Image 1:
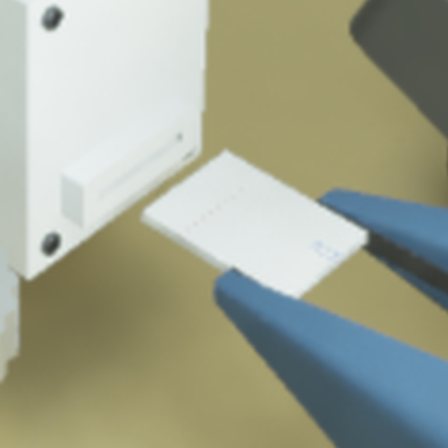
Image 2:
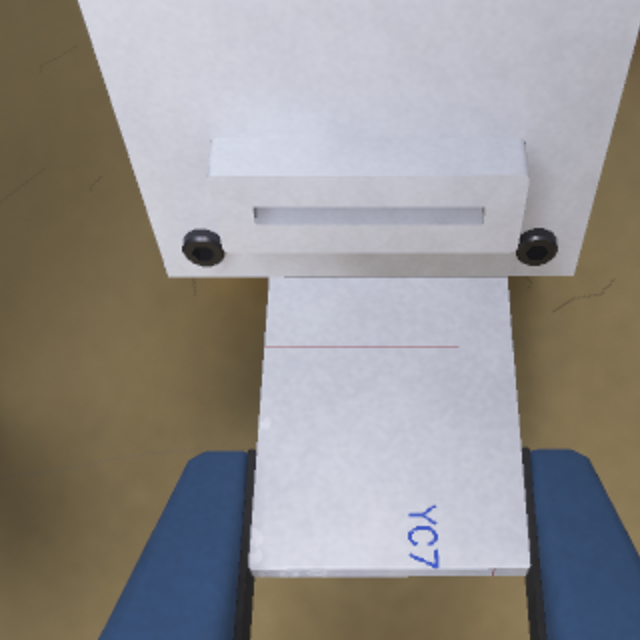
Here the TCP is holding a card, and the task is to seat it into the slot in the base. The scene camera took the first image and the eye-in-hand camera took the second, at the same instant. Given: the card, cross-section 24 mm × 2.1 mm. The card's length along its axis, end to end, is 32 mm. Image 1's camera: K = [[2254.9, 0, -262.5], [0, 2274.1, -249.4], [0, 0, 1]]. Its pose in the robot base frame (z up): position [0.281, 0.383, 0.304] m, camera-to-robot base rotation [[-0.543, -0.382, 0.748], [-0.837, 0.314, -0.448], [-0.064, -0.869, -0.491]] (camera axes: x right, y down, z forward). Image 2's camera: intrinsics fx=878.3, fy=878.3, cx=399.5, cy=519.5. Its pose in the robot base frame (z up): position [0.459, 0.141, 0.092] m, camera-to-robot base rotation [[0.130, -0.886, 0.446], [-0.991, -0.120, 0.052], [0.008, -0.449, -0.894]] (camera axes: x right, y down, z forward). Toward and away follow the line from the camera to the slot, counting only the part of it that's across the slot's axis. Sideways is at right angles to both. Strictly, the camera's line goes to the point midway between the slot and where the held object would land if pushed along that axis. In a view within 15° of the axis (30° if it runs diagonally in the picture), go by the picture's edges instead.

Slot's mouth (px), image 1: [140, 166]
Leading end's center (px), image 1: [184, 184]
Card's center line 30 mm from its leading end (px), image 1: [317, 265]
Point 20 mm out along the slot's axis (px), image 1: [225, 216]
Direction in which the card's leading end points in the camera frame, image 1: [-0.66, -0.34, 0.67]
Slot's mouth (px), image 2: [369, 216]
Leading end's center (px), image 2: [388, 282]
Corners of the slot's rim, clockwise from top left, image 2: [252, 207], [485, 207], [483, 224], [255, 225]
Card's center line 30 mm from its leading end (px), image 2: [389, 551]
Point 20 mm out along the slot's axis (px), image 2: [368, 370]
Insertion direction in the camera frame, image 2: [-0.01, -0.89, 0.45]
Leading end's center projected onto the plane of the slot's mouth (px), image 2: [388, 219]
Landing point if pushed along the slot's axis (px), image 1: [147, 163]

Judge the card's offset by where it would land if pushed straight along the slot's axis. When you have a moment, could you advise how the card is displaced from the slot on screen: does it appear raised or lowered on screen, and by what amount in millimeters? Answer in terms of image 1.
Raised, 1.2 mm
